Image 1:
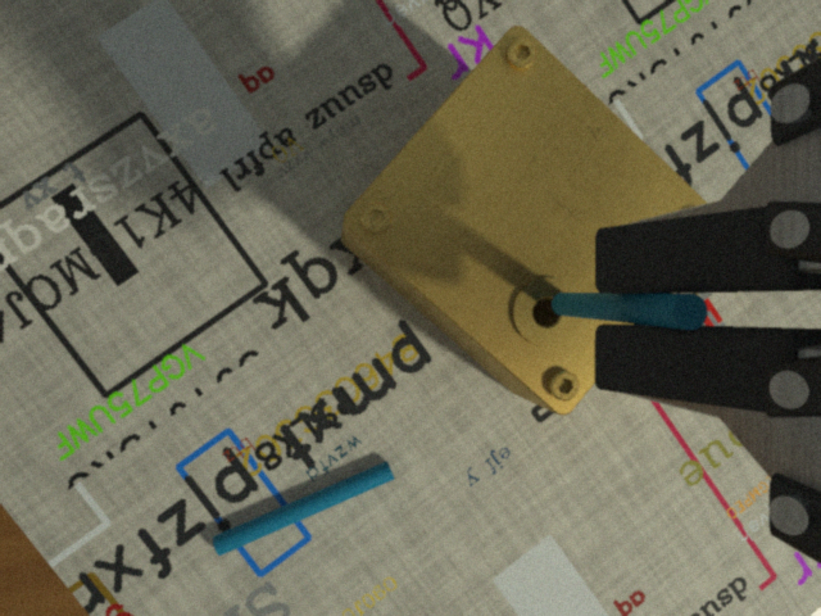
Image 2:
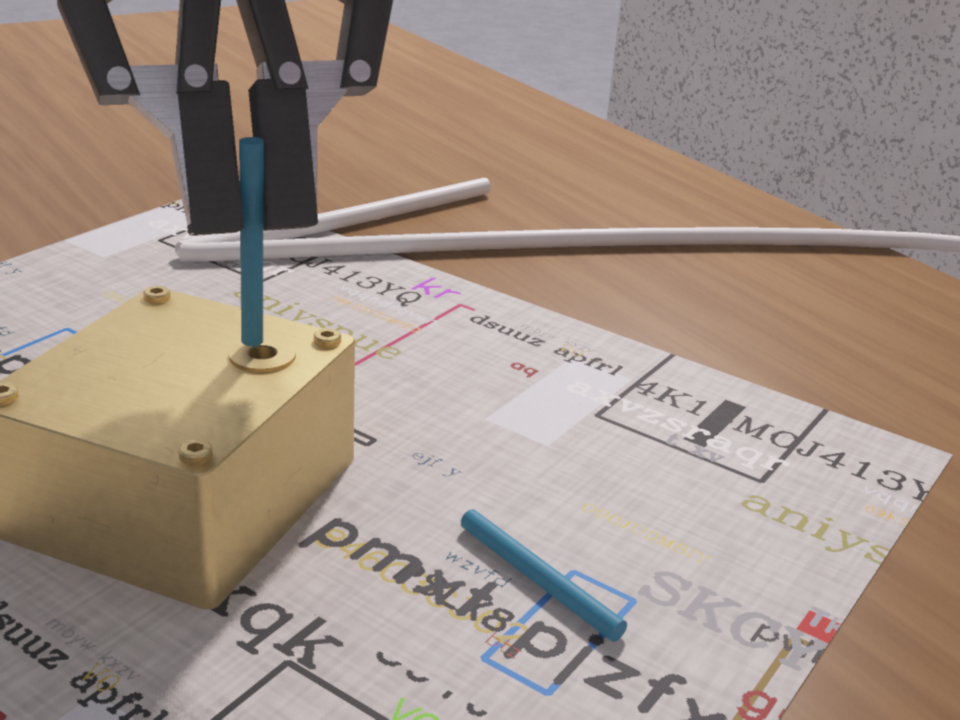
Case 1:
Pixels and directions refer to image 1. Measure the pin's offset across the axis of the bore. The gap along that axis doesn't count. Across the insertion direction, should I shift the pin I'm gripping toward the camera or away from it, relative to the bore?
I should shift it toward the camera.
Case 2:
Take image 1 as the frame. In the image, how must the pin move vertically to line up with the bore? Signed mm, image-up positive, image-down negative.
-1.7 mm
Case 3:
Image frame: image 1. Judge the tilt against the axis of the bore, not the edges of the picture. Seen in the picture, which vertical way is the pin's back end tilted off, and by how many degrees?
Down, 2°
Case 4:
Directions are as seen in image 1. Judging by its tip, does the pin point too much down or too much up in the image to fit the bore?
up
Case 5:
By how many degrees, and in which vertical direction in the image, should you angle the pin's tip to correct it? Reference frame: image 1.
2° down
